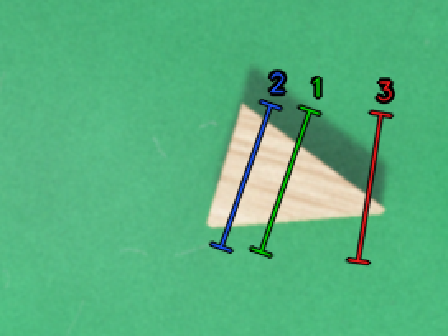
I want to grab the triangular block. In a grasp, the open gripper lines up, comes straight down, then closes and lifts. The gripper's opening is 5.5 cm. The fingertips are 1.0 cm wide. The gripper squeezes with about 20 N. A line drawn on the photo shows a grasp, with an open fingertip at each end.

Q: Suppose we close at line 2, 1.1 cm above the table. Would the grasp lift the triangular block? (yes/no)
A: yes
